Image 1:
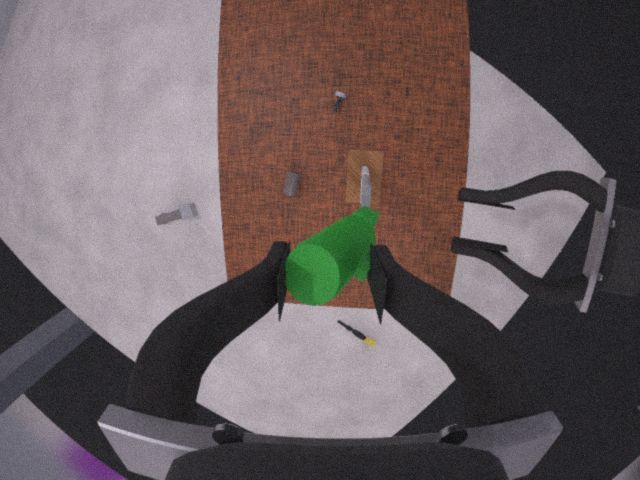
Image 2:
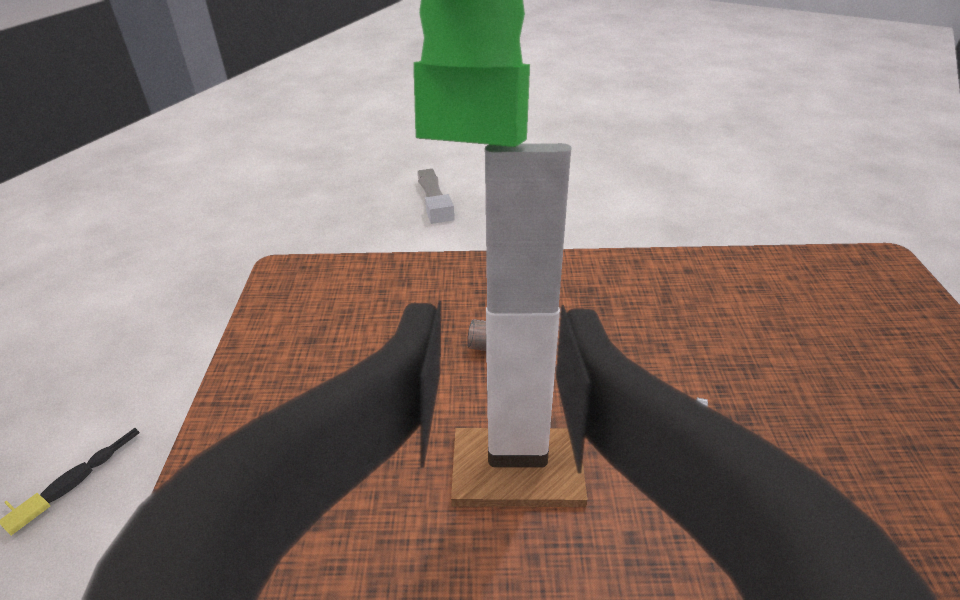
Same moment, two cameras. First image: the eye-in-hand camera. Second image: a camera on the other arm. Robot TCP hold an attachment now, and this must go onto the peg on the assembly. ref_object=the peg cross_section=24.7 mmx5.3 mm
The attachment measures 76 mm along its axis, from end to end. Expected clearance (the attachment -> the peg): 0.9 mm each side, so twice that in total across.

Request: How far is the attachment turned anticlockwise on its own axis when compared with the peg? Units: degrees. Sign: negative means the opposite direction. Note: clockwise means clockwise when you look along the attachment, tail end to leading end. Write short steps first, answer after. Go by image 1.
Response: Across its leading end, its midline runs from (354, 227) to (370, 235)
Matched to the peg, that would run from (353, 230) to (371, 233)
So it's rolled about 19° clockwise
=> -19
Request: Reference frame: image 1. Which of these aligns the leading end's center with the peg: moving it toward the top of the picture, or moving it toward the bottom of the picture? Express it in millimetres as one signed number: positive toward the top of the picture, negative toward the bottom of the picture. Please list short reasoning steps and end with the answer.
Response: Leading end at (362, 231), peg at (365, 204)
Gap along the axis ≈ 2.3 mm
Pushed straight on, it lands at (362, 230)
Its miss has a component of 26.2 px toward the bottom of the picture
Scale that way ≈ 1.62 px/mm
Offset = 26.2 / 1.62 = 16.2 mm
=> 16.2
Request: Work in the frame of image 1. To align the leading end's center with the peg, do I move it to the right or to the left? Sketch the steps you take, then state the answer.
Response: Leading end at (362, 231), peg at (365, 204)
Gap along the axis ≈ 2.3 mm
Pushed straight on, it lands at (362, 230)
Its miss has a component of 2.3 px to the left
Scale that way ≈ 1.66 px/mm
Offset = 2.3 / 1.66 = 1.4 mm
=> Right
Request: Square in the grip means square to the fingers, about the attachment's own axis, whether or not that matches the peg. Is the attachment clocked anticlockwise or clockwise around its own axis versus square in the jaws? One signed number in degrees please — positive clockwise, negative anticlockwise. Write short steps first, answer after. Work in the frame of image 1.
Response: Across its leading end, its midline runs from (354, 227) to (370, 235)
Square in the fingers, that would run from (353, 230) to (371, 232)
So it's rolled about 19° clockwise
=> 19
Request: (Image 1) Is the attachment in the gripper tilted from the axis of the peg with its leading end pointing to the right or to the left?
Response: Right
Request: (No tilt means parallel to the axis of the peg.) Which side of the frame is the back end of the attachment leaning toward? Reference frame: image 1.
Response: Left
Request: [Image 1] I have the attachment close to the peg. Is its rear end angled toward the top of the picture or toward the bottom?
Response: Top
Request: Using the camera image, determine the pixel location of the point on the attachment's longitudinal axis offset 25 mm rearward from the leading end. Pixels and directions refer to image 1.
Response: (350, 242)
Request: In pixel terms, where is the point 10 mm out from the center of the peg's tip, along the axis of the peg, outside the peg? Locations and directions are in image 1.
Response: (365, 208)
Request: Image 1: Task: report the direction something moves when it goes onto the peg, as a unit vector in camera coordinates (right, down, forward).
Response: [0.13, -0.30, 0.94]
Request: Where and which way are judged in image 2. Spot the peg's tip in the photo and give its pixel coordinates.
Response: (527, 147)
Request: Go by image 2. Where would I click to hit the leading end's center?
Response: (471, 139)
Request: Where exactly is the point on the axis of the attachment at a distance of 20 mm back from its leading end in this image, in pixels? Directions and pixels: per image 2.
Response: (471, 64)
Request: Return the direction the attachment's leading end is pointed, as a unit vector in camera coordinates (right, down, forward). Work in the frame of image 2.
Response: [-0.01, 0.91, 0.42]
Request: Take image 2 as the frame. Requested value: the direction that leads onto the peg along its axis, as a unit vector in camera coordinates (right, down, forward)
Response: [0.02, 0.77, 0.64]
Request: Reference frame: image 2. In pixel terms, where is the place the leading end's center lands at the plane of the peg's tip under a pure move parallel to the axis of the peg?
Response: (471, 146)
